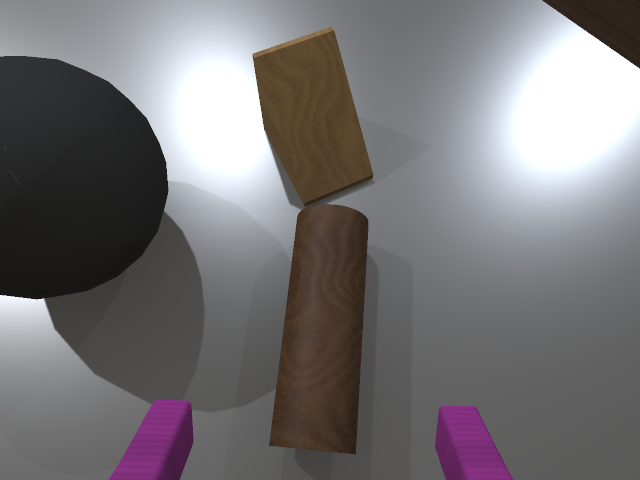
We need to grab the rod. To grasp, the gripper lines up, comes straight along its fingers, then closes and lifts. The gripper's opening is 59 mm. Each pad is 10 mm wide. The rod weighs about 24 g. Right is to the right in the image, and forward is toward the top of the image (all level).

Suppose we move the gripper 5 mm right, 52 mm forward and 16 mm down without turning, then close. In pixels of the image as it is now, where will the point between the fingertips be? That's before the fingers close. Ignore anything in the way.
[330, 249]

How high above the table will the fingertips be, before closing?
29 mm

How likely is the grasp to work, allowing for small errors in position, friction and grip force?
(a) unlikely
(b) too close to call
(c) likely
a

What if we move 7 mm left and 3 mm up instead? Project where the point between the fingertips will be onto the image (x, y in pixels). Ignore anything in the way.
[285, 423]

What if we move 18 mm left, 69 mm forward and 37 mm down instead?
[266, 228]

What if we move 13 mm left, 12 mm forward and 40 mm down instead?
[275, 390]

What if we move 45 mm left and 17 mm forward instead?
[138, 351]

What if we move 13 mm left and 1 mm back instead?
[260, 428]

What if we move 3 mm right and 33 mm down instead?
[323, 430]
